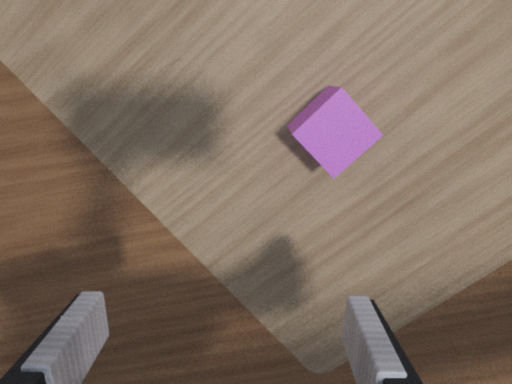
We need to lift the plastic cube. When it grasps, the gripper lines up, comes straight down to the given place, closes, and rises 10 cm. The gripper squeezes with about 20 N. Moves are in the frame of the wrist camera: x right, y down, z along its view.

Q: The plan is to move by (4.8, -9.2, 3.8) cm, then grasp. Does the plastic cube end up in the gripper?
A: No

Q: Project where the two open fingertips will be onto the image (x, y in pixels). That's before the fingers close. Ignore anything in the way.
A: (244, 87) and (426, 90)

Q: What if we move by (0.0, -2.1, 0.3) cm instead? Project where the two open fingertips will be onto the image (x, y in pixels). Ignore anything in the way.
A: (110, 254) and (341, 258)

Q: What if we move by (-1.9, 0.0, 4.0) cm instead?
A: (102, 284) and (281, 287)
